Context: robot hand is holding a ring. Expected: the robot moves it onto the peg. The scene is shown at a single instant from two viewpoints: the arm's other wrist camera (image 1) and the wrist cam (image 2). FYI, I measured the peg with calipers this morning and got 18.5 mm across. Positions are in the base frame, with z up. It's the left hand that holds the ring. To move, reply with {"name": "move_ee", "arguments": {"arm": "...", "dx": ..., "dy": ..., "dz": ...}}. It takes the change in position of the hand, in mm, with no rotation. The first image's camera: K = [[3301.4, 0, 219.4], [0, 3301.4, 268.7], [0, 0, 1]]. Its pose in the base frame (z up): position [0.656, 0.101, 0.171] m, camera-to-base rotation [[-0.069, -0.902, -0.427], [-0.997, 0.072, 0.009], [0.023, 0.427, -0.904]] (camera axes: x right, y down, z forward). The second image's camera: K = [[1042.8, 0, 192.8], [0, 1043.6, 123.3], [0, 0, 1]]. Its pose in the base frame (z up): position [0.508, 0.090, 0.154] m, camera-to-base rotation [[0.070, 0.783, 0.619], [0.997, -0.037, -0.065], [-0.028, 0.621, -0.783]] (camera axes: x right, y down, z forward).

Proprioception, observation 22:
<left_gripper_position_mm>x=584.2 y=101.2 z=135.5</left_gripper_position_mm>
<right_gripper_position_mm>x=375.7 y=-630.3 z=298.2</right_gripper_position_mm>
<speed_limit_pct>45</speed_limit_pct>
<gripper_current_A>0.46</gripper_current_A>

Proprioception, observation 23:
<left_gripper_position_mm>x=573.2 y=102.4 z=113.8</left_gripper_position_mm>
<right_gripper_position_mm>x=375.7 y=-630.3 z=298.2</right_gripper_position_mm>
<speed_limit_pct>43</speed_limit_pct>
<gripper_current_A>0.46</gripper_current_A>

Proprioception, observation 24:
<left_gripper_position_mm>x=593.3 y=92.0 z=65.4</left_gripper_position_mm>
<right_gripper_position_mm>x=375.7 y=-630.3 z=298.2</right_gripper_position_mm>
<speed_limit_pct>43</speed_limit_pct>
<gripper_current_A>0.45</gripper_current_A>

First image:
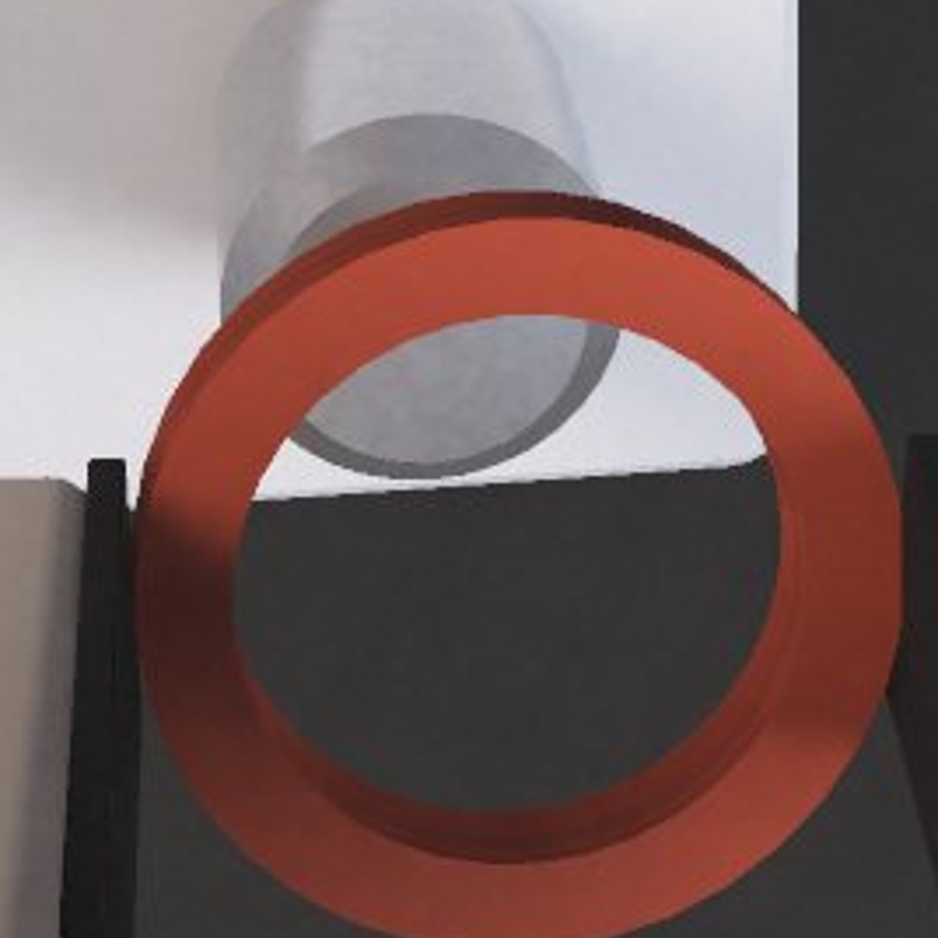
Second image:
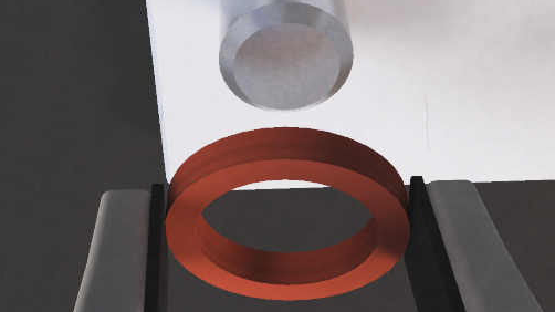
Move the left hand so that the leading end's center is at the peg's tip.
{"name": "move_ee", "arguments": {"arm": "left", "dx": -2.2, "dy": 1.1, "dz": -24.4}}
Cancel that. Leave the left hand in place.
{"name": "move_ee", "arguments": {"arm": "left", "dx": 0.0, "dy": 0.0, "dz": 0.0}}
